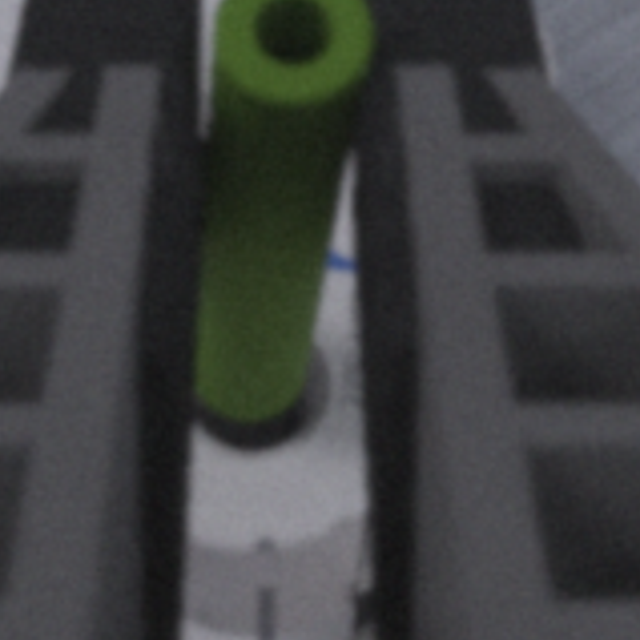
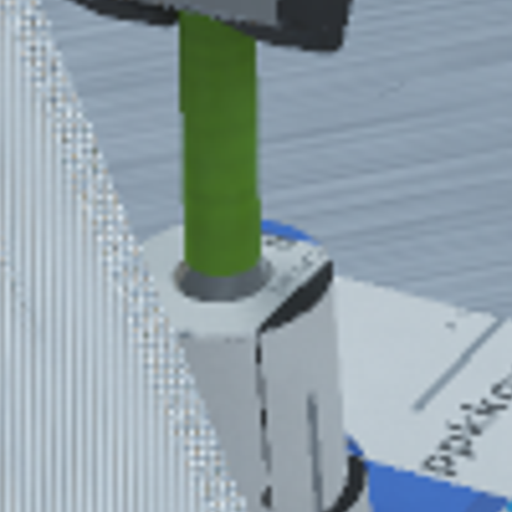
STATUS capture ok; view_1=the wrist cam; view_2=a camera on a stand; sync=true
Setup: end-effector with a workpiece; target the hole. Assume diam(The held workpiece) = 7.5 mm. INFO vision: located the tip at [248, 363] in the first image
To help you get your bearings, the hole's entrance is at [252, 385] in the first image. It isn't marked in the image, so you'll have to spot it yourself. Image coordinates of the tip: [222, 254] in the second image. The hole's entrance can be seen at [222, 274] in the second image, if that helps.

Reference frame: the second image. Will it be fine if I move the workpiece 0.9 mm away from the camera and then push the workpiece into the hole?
No. That move goes the wrong way. Tilt the workpiece's rear end 2.7 degrees left, pivoting on its tip. Shift the workpiece 0.9 mm toward the camera. Then guide it straight in.

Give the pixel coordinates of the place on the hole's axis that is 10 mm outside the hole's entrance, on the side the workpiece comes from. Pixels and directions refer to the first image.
[251, 334]

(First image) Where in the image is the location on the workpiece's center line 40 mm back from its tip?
[282, 111]

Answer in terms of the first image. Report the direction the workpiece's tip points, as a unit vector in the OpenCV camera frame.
[-0.05, 0.39, 0.92]

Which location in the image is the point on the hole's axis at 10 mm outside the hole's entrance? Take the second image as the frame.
[215, 188]

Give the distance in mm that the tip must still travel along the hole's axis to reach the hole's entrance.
1.7 mm

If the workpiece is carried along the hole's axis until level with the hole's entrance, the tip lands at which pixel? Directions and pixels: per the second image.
[223, 269]

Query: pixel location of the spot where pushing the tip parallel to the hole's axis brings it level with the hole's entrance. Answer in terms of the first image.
[248, 372]
